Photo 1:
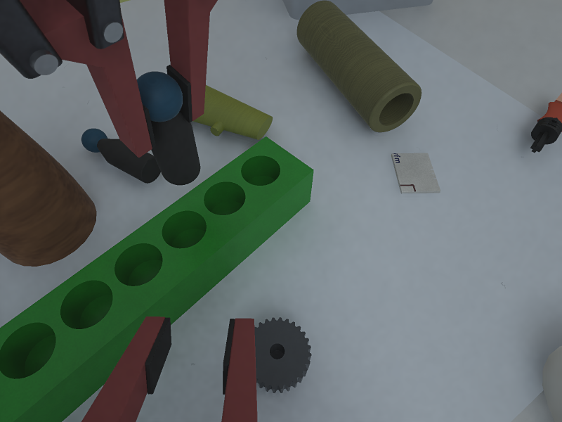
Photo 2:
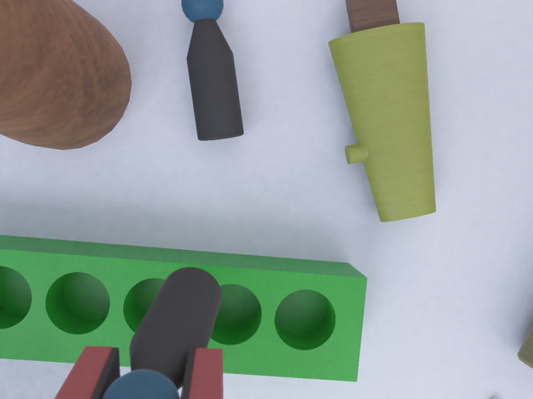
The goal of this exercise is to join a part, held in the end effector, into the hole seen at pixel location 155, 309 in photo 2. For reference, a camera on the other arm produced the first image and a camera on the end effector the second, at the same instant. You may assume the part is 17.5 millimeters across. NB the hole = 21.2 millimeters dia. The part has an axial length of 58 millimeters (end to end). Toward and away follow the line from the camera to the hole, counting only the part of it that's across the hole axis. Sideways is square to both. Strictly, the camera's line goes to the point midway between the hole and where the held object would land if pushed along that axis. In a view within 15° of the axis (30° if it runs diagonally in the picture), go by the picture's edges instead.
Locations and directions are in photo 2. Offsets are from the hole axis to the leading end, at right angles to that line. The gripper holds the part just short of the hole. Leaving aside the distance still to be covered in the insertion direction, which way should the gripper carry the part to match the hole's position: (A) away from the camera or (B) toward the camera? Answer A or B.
A
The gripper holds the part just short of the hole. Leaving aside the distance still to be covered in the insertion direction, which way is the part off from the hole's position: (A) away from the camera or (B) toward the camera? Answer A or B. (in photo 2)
B
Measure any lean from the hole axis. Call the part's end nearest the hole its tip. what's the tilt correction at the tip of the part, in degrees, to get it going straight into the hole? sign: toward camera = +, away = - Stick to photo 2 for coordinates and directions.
-15°
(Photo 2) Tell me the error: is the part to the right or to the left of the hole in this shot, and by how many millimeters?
To the right, 8.1 millimeters
